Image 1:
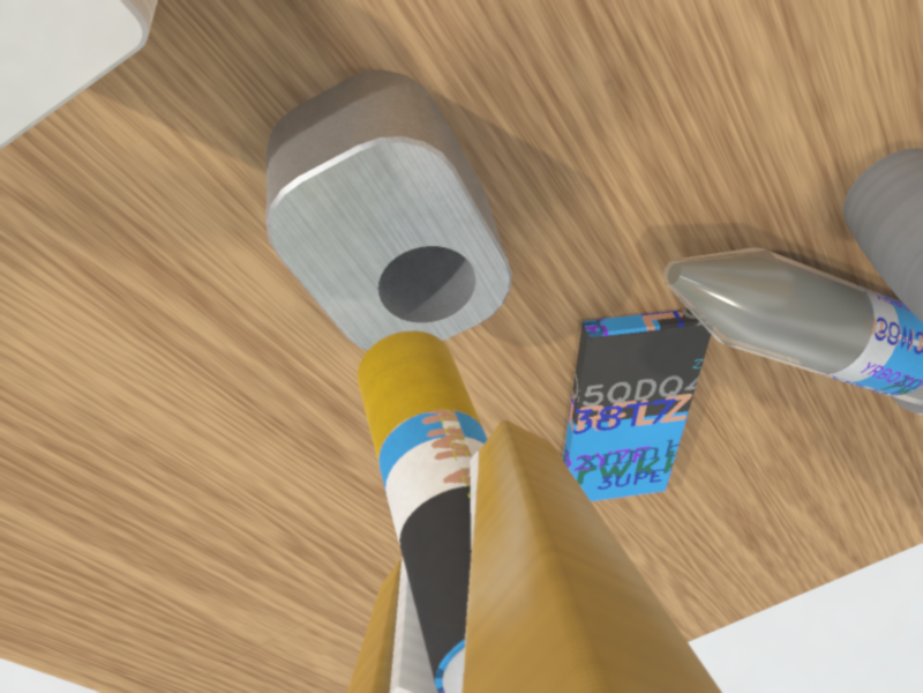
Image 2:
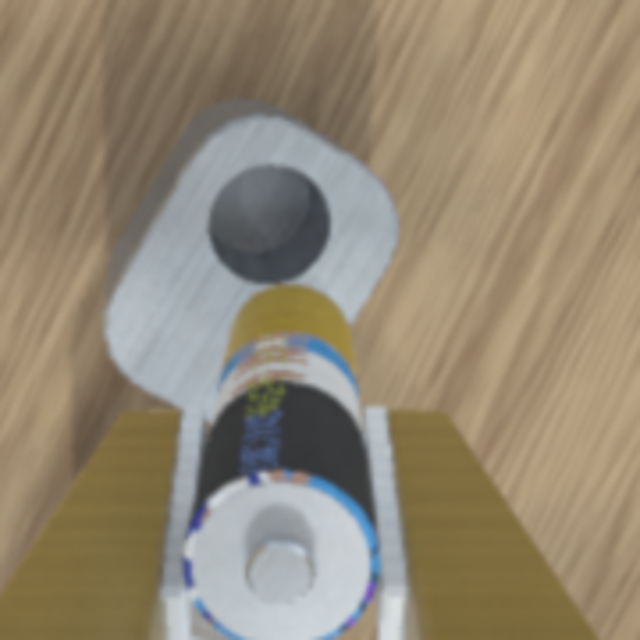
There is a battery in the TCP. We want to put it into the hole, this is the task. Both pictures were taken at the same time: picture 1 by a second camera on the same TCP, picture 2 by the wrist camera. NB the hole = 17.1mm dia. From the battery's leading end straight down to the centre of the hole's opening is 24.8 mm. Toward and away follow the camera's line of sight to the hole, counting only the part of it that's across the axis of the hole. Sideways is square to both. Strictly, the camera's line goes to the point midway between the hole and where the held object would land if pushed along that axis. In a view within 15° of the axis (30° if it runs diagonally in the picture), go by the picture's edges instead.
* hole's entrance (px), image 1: [427, 286]
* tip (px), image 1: [405, 369]
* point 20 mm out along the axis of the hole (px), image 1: [444, 366]
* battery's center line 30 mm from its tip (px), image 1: [456, 519]
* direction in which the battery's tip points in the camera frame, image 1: [-0.25, -0.57, 0.78]
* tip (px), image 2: [290, 341]
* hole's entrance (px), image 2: [270, 225]
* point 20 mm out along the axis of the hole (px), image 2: [291, 262]
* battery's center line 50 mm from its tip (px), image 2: [280, 566]
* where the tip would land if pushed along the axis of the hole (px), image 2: [264, 283]
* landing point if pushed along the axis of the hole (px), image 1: [388, 266]
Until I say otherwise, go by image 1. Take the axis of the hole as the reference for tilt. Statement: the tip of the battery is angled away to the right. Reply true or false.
false
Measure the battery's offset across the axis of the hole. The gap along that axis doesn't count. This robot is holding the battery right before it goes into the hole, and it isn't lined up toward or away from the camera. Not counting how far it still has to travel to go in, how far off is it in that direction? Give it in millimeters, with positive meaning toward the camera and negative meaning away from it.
+5.9 mm
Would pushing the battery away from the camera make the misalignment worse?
No
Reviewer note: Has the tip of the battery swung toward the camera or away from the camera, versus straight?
The tip has swung 7° away from the camera.
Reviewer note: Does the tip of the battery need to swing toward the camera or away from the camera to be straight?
The tip needs to swing 7° toward the camera.
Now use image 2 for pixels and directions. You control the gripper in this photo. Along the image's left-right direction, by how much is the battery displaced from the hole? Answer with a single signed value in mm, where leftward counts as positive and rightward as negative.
+4.4 mm
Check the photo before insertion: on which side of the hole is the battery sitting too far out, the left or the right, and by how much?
The left, 4.4 mm
